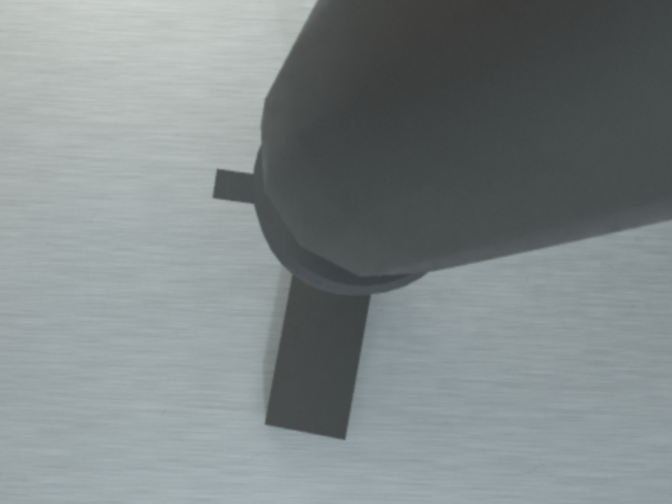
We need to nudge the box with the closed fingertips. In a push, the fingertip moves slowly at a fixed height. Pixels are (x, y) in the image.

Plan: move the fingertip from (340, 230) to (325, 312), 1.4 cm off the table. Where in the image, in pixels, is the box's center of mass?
(318, 352)

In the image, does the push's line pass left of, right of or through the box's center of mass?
Through it

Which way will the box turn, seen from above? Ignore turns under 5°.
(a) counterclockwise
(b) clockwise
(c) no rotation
c
